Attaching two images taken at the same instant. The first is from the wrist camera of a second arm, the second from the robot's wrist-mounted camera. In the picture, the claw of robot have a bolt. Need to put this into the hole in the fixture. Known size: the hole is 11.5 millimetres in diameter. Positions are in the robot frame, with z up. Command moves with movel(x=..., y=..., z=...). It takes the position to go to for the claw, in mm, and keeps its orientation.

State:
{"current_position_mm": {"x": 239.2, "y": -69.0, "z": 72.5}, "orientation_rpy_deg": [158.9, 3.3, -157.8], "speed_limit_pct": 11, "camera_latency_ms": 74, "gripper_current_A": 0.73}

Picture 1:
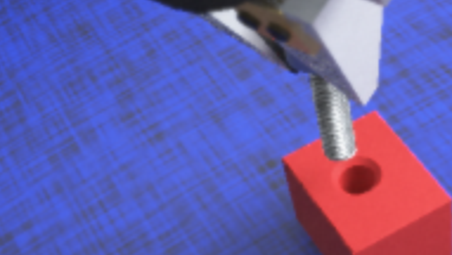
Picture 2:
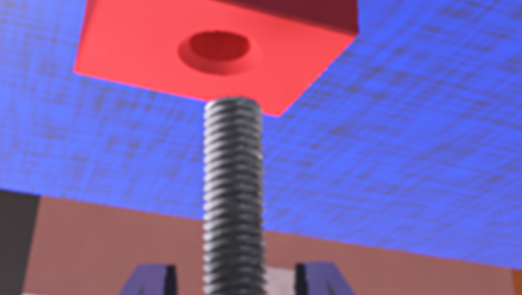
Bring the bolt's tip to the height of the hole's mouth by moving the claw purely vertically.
movel(x=239.2, y=-69.0, z=60.7)

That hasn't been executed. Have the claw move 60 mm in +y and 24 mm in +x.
movel(x=263.2, y=-9.0, z=72.5)

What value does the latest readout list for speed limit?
11%
